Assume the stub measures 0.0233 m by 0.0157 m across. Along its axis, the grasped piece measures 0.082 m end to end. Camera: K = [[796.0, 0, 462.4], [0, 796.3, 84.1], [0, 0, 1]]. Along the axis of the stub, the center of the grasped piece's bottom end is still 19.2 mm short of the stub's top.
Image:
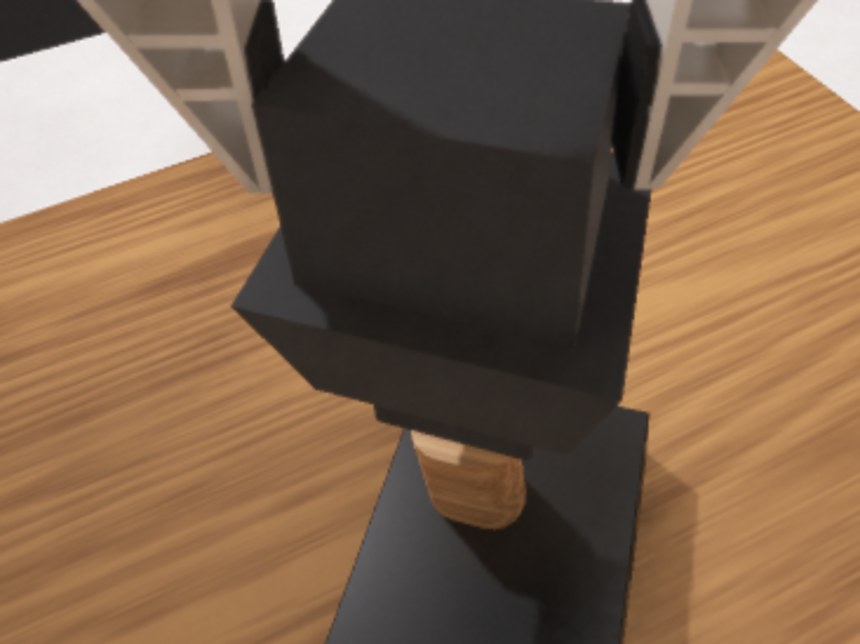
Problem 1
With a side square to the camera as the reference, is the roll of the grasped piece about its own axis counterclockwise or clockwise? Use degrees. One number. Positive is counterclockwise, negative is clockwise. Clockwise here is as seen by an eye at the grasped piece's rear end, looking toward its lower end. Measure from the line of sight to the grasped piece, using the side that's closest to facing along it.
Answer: -18

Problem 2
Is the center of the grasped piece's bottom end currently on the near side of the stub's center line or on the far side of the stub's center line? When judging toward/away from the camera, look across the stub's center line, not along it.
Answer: near side

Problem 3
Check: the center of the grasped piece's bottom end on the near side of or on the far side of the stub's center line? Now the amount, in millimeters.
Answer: near side, 2.2 mm

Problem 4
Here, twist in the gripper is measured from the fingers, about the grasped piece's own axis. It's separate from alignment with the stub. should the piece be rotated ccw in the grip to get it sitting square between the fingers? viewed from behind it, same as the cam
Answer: yes

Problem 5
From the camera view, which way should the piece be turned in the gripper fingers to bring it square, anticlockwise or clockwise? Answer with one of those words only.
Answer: anticlockwise

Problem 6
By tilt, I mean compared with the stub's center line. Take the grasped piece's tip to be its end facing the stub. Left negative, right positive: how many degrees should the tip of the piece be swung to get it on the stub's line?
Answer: 5°

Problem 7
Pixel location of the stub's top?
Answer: (463, 428)

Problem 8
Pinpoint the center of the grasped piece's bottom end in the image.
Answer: (467, 386)

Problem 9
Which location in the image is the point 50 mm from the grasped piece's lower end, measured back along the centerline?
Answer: (461, 212)

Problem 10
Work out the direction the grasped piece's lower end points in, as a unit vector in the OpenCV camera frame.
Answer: [0.02, 0.79, 0.61]

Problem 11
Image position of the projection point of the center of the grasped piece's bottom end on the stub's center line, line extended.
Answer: (452, 379)

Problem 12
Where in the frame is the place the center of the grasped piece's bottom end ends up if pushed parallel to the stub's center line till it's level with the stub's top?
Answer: (477, 435)

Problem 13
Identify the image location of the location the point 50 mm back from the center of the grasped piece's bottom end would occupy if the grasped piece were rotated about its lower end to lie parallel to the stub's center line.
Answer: (432, 215)
